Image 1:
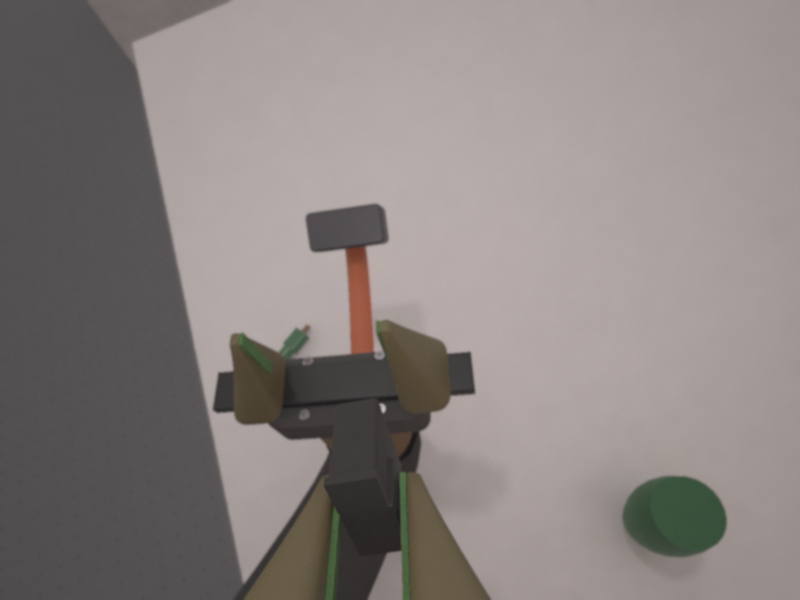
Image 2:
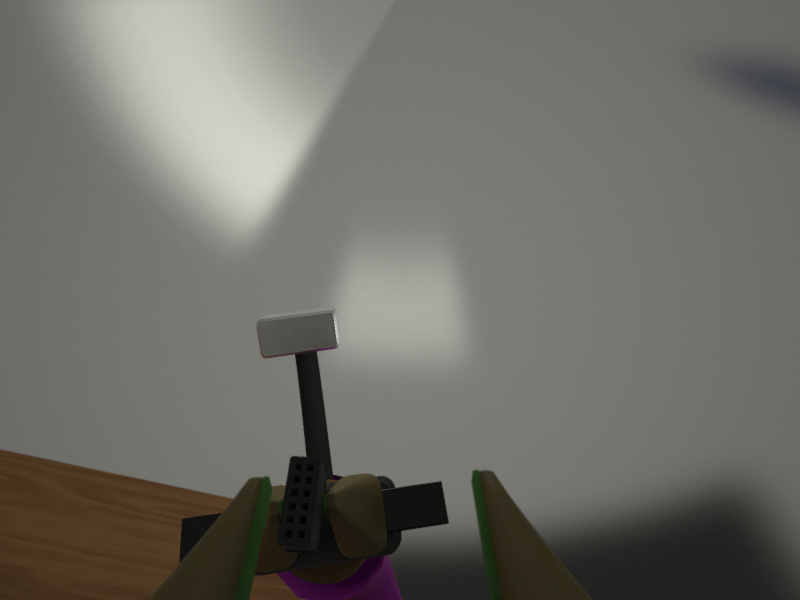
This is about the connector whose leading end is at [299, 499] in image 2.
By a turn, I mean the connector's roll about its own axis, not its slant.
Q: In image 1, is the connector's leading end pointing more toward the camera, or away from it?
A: Away

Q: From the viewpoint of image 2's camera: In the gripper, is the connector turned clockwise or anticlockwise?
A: Clockwise

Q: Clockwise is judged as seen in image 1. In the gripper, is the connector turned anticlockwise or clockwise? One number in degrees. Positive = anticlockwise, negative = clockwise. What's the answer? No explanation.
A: 11

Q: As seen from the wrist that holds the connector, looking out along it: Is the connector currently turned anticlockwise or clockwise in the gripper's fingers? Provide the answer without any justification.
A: Anticlockwise

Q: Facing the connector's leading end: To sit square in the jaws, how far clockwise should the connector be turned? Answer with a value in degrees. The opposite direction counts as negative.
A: -11
